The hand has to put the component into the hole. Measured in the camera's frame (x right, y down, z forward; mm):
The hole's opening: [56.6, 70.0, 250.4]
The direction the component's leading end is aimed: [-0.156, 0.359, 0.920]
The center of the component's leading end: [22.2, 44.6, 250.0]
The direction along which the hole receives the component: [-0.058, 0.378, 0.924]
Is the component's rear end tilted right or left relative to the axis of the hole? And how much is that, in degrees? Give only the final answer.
6° right

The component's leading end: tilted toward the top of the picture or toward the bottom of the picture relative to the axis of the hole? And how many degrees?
1° up

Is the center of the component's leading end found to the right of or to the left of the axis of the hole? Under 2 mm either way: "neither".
Left

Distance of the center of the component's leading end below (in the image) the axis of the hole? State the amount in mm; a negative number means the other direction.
-23
